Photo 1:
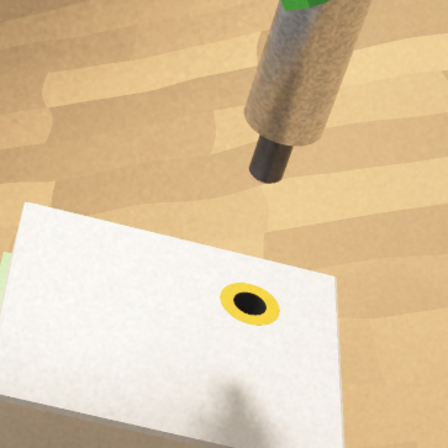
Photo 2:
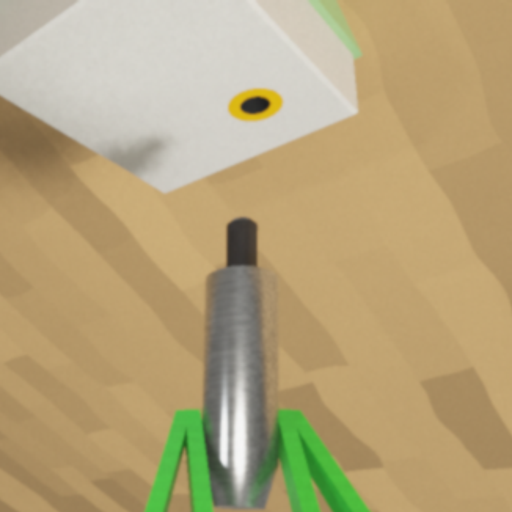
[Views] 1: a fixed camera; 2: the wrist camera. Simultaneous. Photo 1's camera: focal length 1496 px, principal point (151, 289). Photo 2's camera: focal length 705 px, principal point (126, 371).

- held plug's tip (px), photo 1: (264, 175)
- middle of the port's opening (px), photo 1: (249, 303)
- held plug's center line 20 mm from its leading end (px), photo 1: (300, 71)
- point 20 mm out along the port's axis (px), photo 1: (286, 212)
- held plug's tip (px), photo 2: (242, 221)
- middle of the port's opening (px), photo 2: (255, 105)
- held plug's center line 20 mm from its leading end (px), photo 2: (241, 329)
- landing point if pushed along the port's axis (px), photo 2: (236, 92)
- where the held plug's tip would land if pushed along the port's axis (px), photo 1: (217, 298)

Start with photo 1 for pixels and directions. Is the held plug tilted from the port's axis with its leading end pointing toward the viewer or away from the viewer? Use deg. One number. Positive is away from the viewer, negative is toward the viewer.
3

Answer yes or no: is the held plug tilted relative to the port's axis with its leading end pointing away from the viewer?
yes

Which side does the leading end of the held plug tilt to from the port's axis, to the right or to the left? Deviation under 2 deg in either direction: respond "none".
none

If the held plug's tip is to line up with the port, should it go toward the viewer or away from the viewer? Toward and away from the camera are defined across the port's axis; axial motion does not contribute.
away

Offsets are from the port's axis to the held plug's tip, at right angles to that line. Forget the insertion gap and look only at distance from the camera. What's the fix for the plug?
Move it away from the camera.
